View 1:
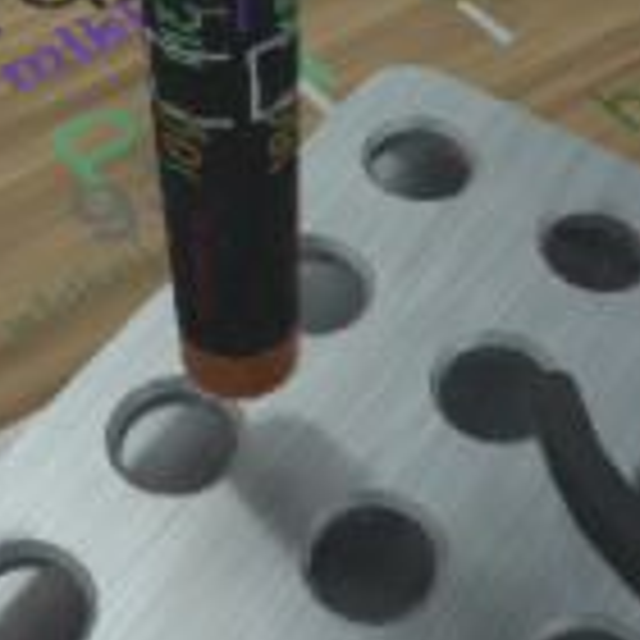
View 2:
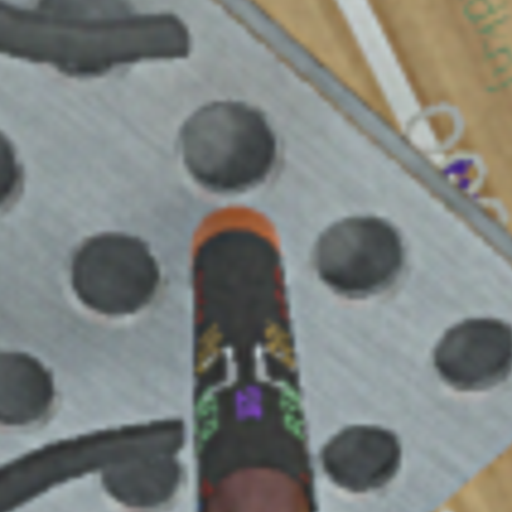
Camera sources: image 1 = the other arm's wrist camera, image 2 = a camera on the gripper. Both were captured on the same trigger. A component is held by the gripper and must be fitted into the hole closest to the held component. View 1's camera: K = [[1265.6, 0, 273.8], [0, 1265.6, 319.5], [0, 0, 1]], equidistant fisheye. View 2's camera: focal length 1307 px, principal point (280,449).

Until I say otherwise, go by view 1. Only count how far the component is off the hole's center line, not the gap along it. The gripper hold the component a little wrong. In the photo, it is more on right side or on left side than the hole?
Right side
